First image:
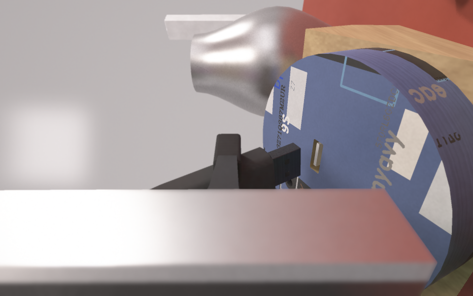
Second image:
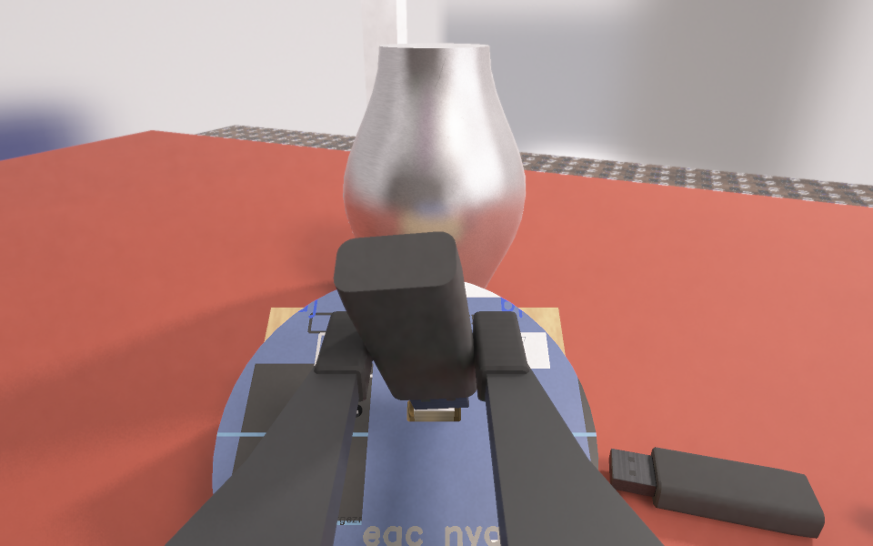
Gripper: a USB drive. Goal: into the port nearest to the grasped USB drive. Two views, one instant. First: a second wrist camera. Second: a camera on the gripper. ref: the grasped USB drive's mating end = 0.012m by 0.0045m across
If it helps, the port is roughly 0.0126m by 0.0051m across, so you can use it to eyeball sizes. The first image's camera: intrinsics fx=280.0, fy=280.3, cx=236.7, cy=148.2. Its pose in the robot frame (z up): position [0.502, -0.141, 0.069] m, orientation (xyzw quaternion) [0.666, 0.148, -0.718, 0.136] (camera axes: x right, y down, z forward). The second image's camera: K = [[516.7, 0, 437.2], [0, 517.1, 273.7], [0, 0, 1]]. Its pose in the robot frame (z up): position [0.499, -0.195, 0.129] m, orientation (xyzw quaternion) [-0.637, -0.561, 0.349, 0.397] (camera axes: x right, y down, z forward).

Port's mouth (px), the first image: (316,156)
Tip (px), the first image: (297,159)
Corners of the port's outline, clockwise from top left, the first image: (314,138), (323,144), (318,173), (309,167)
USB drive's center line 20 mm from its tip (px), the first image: (247,179)
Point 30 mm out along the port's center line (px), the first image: (244,178)
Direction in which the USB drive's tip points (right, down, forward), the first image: [0.89, -0.33, 0.30]
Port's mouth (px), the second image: (433,410)
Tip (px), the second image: (441,399)
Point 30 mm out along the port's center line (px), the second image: (433,357)
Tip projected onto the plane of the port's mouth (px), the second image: (441,412)
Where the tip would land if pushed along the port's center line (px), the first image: (317,153)
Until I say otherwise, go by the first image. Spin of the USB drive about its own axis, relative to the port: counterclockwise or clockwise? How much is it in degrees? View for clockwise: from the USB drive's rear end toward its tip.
0 degrees
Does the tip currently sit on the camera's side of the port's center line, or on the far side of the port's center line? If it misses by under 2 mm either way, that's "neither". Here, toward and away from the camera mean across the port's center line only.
neither
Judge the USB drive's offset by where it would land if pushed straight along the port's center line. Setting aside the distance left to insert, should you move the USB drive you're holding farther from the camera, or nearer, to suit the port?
Farther
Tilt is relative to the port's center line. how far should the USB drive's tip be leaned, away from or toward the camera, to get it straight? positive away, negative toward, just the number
+5°
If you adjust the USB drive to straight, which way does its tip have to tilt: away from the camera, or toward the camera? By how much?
Away from the camera, 5 degrees
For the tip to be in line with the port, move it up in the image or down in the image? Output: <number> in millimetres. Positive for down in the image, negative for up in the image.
1.0
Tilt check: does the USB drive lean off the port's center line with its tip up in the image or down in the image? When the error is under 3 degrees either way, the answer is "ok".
Up
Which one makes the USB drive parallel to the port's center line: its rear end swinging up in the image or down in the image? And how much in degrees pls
Up, 5 degrees
